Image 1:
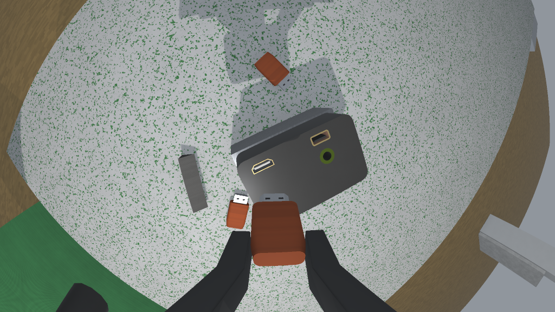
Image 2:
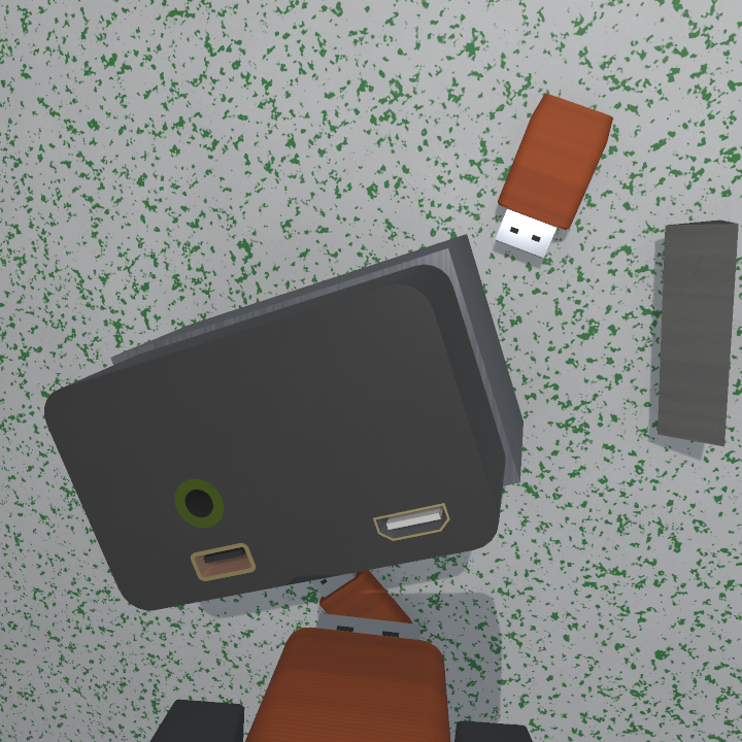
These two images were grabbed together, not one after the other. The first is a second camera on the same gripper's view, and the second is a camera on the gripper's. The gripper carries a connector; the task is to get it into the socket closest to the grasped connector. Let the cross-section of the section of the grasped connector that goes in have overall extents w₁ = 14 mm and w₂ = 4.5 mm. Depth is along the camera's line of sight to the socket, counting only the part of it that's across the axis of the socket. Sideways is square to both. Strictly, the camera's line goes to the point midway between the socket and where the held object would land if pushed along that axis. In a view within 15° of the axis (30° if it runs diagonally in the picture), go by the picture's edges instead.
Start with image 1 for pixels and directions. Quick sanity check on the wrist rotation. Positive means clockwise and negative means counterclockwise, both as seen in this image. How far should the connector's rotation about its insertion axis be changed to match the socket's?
-22°
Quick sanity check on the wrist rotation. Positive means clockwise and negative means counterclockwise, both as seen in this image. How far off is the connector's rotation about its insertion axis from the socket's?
22°
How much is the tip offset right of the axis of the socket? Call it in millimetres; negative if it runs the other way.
-2.3
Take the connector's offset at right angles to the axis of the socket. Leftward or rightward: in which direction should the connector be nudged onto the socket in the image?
Rightward
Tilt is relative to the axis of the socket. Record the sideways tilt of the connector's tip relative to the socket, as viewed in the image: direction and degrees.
Right, 12°
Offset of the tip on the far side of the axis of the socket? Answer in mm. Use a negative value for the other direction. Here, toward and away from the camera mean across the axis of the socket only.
+4.0
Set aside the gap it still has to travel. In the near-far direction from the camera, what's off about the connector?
It's too far from the camera.
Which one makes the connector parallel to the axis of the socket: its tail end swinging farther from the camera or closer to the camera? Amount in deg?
closer, 8 degrees
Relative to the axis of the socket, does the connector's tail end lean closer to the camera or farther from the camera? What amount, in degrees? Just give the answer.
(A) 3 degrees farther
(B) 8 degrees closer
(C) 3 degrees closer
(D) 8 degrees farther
D
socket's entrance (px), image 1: (262, 165)
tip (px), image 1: (273, 197)
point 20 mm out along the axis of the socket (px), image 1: (267, 174)
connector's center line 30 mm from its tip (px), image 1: (277, 242)
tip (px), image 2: (368, 633)
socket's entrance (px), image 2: (412, 523)
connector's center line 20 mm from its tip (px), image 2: (356, 712)
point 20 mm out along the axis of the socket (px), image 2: (393, 577)
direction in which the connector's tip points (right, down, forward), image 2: [0.07, -0.07, 1.00]
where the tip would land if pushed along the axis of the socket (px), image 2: (416, 503)
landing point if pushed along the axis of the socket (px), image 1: (261, 172)
